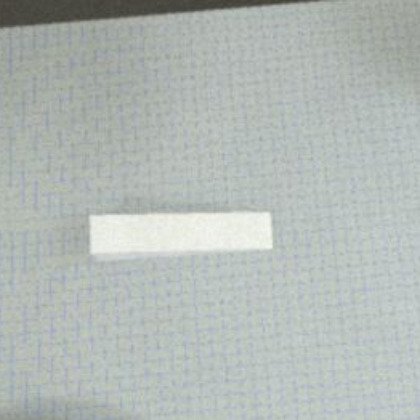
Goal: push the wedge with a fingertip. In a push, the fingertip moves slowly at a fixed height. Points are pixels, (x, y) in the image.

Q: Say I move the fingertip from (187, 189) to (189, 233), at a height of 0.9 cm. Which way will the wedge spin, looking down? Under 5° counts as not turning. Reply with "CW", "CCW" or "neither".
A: CW
